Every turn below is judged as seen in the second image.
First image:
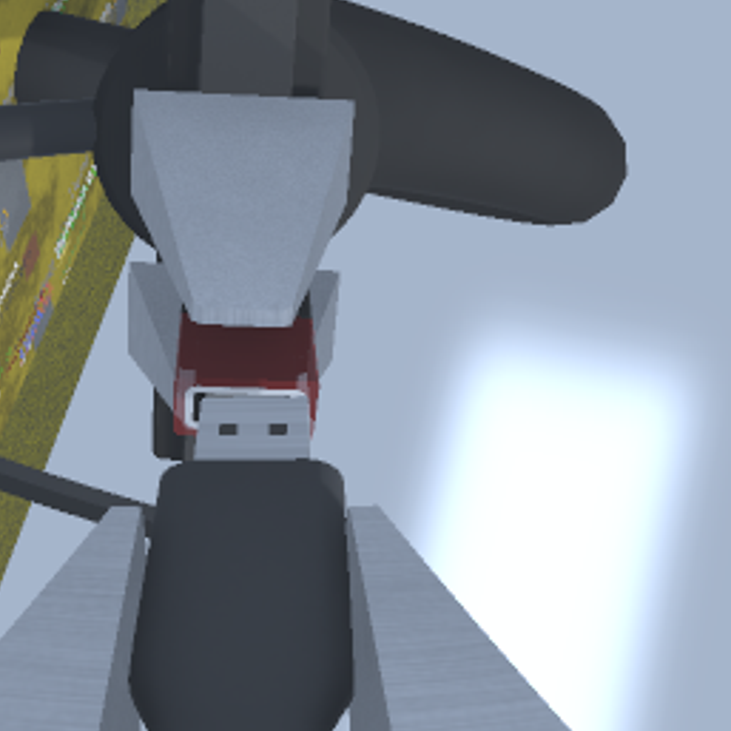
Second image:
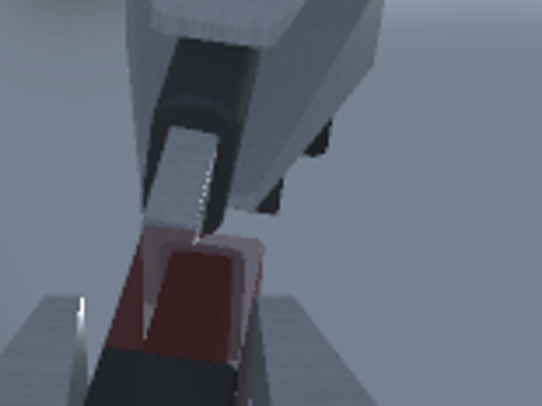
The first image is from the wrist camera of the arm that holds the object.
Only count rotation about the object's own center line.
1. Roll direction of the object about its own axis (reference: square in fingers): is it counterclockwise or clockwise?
Clockwise

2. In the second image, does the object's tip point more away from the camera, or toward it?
Toward
